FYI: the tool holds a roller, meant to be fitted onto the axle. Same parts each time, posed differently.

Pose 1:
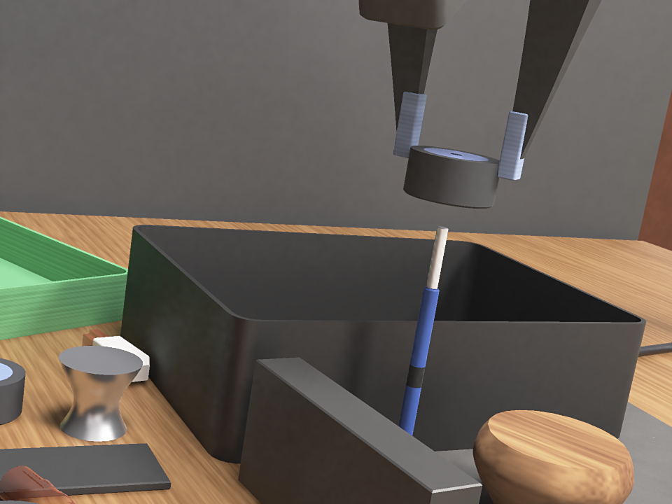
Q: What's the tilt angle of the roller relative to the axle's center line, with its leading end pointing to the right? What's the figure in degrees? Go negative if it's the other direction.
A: 0
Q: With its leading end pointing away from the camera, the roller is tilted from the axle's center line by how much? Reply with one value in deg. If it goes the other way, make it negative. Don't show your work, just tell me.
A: 0
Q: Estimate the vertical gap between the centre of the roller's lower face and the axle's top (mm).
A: 12

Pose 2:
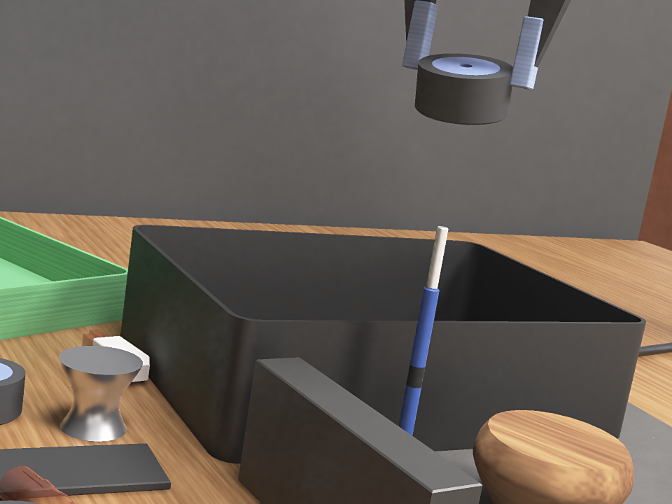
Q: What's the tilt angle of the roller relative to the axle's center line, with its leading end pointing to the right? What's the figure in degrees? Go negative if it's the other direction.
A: 4
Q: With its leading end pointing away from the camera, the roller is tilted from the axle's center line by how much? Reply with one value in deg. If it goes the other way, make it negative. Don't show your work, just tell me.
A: 13
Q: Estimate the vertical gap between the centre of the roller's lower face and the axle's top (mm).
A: 49

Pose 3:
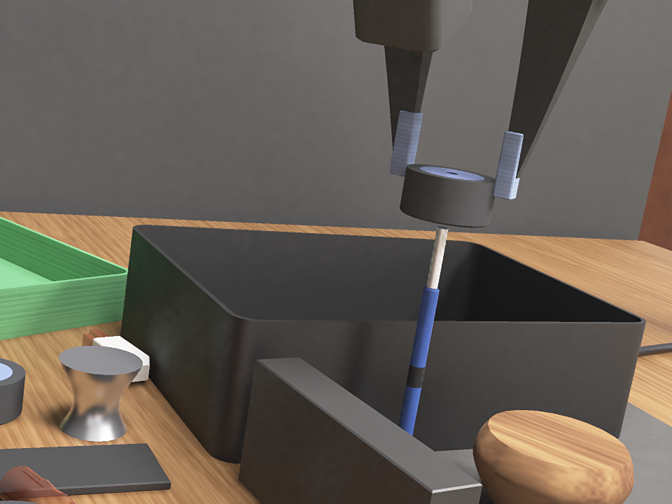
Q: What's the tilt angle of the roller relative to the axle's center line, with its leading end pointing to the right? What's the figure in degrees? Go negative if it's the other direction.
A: 0
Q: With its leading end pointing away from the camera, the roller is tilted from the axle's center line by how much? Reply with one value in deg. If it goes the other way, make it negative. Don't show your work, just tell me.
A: 0
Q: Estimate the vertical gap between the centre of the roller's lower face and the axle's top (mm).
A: 4

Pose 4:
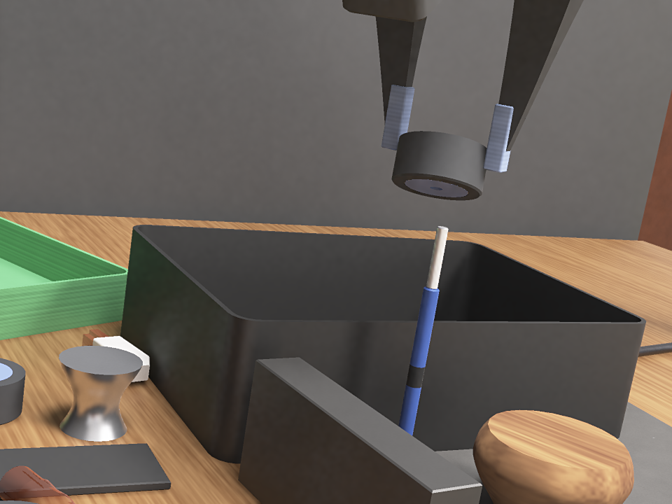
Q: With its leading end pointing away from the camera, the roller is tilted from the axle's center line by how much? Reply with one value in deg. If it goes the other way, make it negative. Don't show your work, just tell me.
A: -21
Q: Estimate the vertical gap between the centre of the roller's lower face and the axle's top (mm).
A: 15

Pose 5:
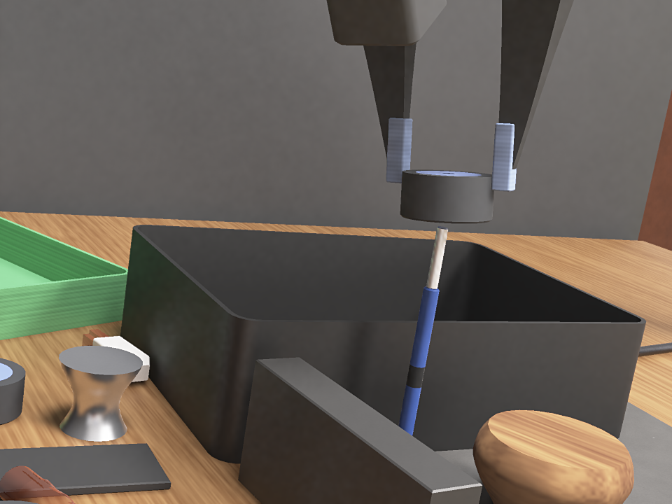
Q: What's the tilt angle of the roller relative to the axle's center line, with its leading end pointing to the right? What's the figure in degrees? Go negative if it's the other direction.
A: 7
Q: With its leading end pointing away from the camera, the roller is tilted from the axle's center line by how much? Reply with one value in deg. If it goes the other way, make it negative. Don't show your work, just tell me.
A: -3
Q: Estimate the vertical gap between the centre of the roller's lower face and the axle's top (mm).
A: 5
